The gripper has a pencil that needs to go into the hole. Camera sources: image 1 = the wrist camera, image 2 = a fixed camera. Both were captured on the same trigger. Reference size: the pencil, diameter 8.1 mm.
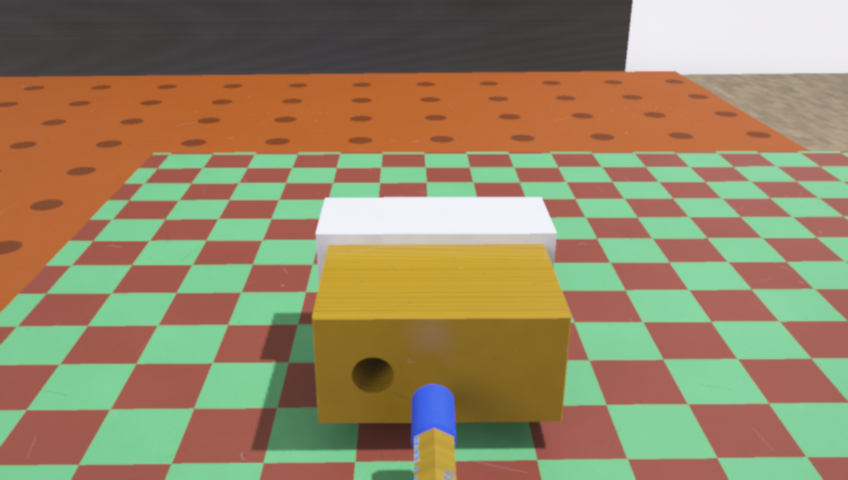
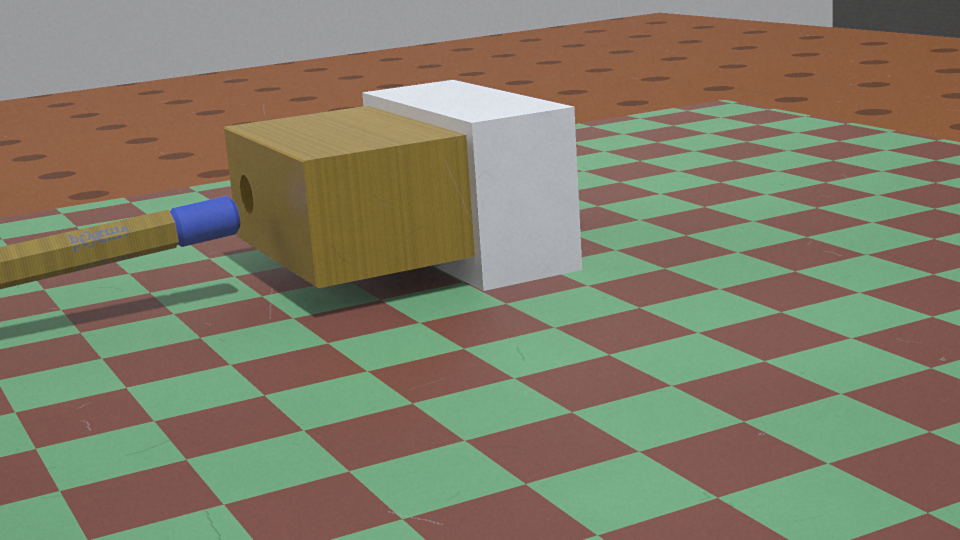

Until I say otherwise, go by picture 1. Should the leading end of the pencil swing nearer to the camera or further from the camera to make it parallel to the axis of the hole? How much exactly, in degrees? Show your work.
Leading end at (432, 398)
10 mm back along its center line: (433, 433)
If it were straight, that would be at (434, 430)
The difference has a component of 2.6 px further from the camera
At about 4.51 px/mm, that's 2.6 / 4.51 = 0.6 mm
Its rear end leans asin(0.6 / 10) = 3° that way, so its leading end points nearer to the camera
So: 3° further
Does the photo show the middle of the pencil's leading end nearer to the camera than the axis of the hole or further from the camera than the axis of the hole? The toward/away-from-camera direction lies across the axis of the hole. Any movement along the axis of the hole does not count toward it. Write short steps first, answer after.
Picture 1: leading end at (432, 398), hole at (373, 375)
Picture 2: leading end at (235, 214), hole at (246, 194)
Let g be the gap along the axis, d the offset away from picture 1's camera, and s the offset to the right in picture 1
s ≈ 11.7 mm
In picture 1 it looks 3.6 mm out along the axis: 0.56 g + 0.83 d - 0.05 s = 3.6
In picture 2 it looks 2.9 mm out along the axis: 0.96 g + 0.07 d - 0.27 s = 2.9
Solving: g = 6.3 mm, d = 0.8 mm
So: further
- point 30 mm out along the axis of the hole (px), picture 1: (365, 478)
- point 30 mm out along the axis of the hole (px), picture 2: (105, 218)
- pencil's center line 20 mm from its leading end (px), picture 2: (138, 236)
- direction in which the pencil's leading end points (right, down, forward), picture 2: [0.89, -0.24, 0.40]
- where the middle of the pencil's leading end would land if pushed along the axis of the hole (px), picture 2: (264, 209)
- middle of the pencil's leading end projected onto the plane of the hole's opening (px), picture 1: (431, 379)
